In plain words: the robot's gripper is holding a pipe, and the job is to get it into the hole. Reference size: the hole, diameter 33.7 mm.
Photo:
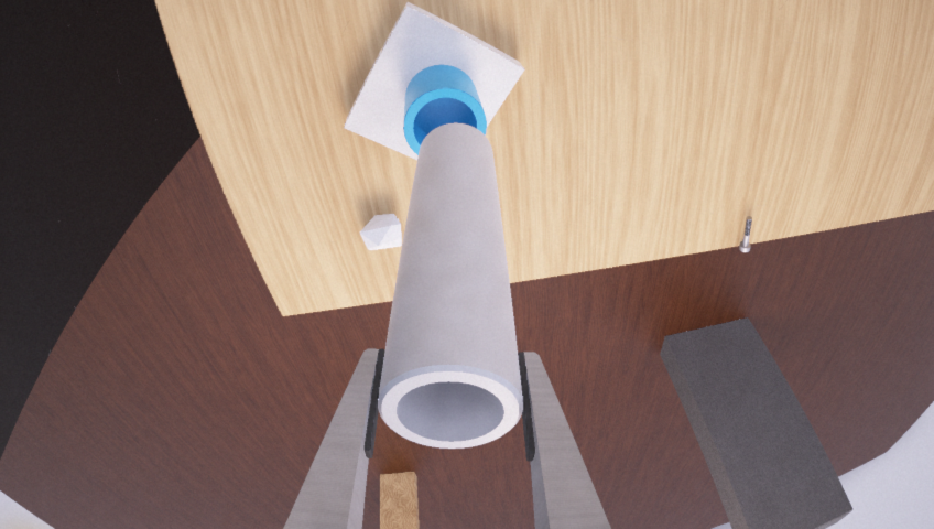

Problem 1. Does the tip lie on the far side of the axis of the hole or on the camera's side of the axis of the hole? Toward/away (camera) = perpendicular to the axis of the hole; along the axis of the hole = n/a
Camera's side
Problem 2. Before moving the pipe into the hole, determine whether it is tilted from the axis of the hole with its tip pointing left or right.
Right
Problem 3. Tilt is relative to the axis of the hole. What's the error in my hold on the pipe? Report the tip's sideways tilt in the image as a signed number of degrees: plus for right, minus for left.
5°
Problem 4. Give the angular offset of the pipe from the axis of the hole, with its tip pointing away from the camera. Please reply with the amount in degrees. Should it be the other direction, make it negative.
2
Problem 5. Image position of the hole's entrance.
(445, 127)
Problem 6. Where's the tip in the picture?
(455, 157)
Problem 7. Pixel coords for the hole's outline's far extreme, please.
(449, 155)
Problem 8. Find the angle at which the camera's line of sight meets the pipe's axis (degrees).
25
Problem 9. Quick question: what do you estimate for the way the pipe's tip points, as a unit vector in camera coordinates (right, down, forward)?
[-0.01, -0.61, 0.79]
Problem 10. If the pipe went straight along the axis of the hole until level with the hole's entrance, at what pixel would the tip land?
(449, 120)
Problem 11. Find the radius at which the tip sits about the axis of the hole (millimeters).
4.6
